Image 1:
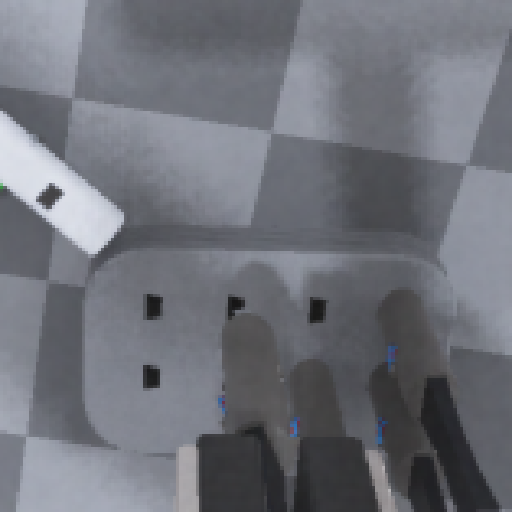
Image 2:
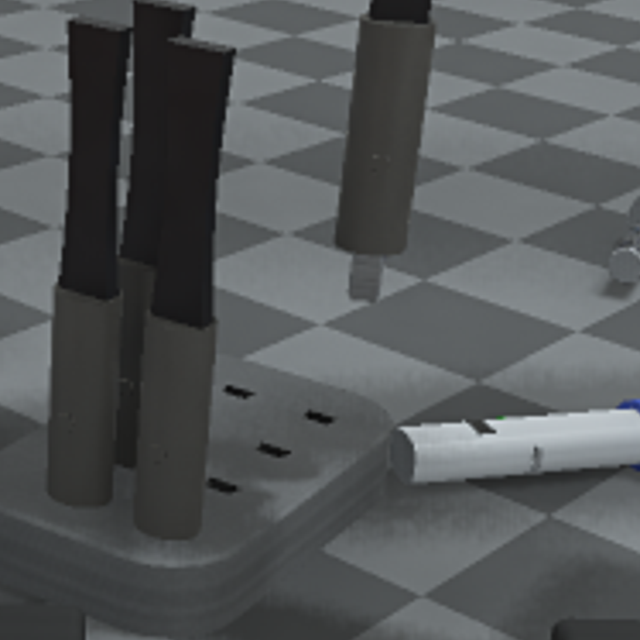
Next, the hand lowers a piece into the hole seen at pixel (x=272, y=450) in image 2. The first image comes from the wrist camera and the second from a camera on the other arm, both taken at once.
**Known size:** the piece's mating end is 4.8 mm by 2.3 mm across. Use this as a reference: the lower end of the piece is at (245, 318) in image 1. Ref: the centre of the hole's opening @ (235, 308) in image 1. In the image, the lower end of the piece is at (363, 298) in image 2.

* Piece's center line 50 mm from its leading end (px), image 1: (266, 490)
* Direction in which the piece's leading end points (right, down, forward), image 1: [0.03, -0.52, 0.85]
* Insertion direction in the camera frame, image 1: [0.03, -0.52, 0.85]
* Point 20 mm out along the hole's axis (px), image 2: (284, 334)
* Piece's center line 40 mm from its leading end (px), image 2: (397, 26)
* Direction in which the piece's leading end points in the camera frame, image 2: [-0.04, 0.86, 0.51]
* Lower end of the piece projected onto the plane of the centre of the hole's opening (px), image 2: (341, 471)
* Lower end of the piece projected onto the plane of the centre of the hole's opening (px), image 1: (237, 250)

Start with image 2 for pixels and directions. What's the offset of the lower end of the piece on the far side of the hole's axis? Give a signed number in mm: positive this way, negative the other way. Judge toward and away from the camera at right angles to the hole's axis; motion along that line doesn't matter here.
-5

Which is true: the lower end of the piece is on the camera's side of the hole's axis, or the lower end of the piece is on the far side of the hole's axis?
Camera's side

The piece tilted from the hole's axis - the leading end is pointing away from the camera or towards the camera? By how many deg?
0°

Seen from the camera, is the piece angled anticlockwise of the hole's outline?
Yes

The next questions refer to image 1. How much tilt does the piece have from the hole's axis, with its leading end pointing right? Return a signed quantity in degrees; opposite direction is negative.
0
